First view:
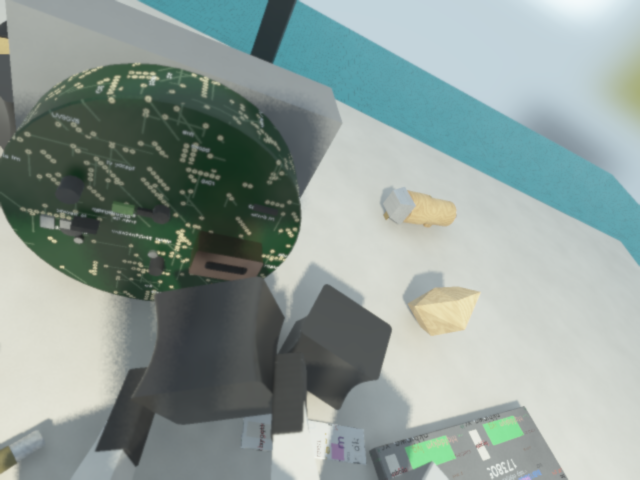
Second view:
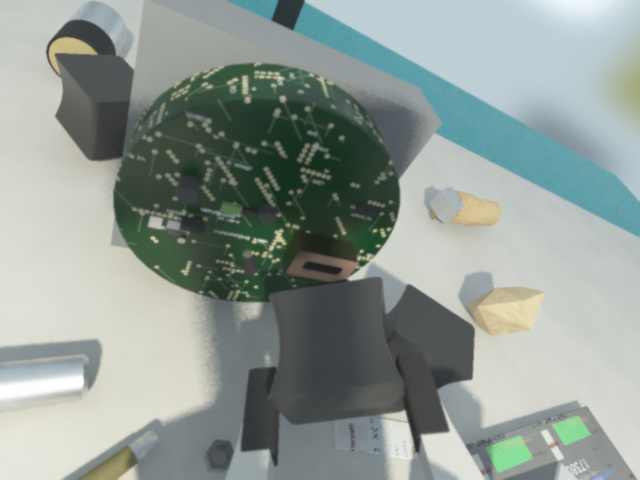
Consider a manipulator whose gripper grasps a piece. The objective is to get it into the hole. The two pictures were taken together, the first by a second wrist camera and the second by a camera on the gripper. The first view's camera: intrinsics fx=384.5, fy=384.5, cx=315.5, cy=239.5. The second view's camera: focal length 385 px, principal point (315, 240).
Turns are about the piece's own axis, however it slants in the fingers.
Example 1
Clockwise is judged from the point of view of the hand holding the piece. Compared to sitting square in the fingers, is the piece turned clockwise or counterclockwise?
Counterclockwise

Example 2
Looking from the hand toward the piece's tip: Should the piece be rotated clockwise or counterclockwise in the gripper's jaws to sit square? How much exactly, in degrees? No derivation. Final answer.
Clockwise, 6°
